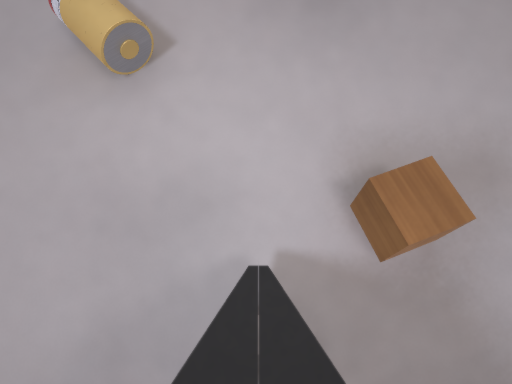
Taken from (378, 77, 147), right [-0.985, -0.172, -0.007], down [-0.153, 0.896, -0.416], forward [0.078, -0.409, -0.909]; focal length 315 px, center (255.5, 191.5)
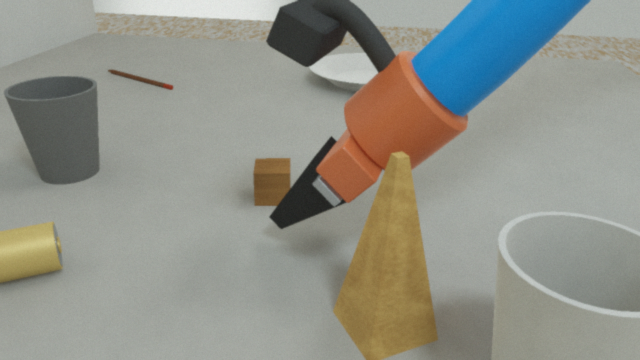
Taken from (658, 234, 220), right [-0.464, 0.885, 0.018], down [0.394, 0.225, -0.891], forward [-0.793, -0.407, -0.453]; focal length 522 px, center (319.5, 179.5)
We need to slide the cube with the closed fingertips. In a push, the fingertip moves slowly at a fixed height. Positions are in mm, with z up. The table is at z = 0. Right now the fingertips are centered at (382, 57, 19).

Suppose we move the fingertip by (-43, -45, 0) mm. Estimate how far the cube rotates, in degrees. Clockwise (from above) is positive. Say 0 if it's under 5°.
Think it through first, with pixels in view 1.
The push goes from (258, 278) to (370, 193).
In view 1, it goes mostly right.
The center of mass is at (405, 211). Projected to the push's height, it's at (409, 207).
The push's line passes above the center of mass.
Pushing right, above the center of mass, turns it clockwise.
Answer: 13

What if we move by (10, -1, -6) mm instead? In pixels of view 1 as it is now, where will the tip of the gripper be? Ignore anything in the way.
(236, 273)

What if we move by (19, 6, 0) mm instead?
(207, 285)
